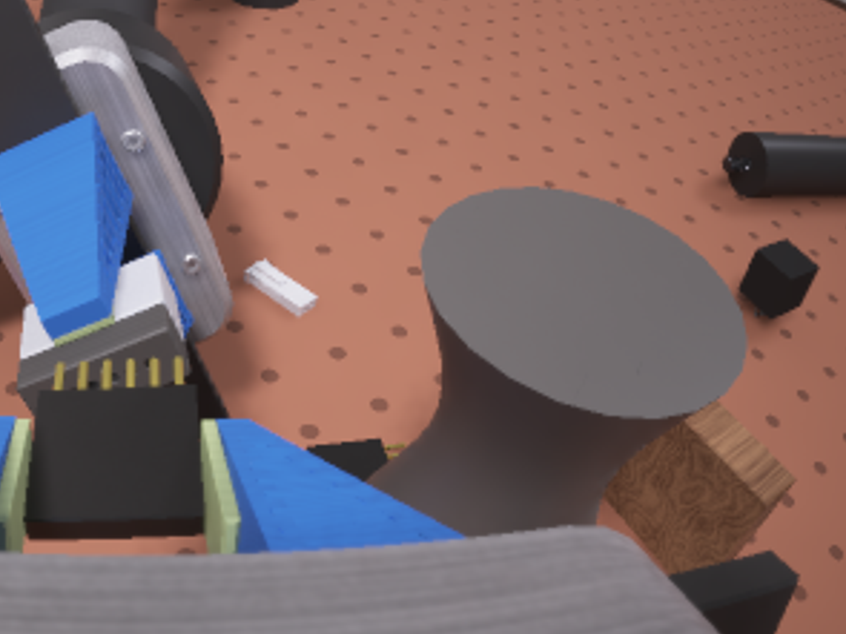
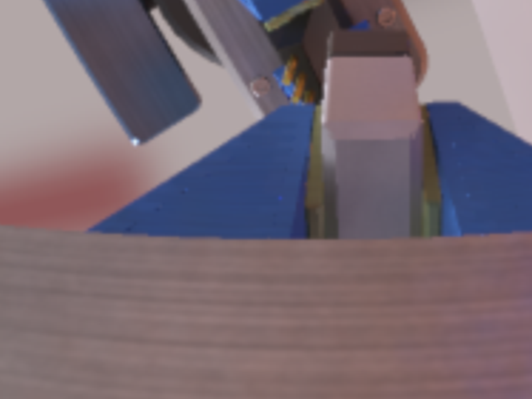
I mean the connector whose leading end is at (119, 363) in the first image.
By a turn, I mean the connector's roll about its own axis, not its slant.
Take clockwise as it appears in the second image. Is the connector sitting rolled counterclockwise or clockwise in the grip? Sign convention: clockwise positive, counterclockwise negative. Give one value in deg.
5.4
